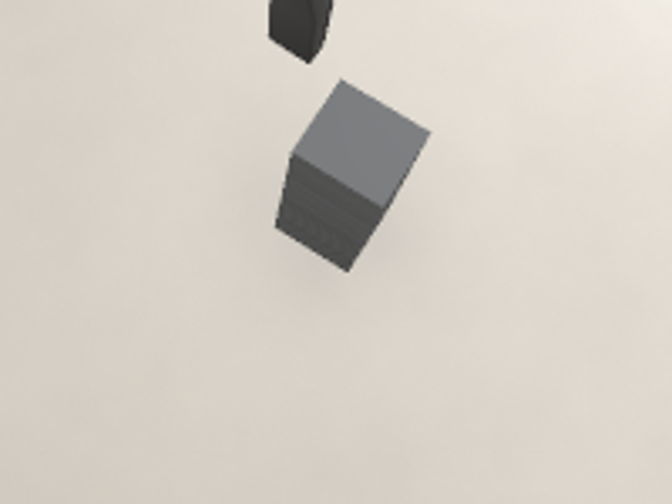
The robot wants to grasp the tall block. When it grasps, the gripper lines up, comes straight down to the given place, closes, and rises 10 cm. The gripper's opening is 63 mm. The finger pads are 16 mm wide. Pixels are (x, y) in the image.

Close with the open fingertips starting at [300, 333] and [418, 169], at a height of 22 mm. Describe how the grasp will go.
It's held firmly, and lifts cleanly.
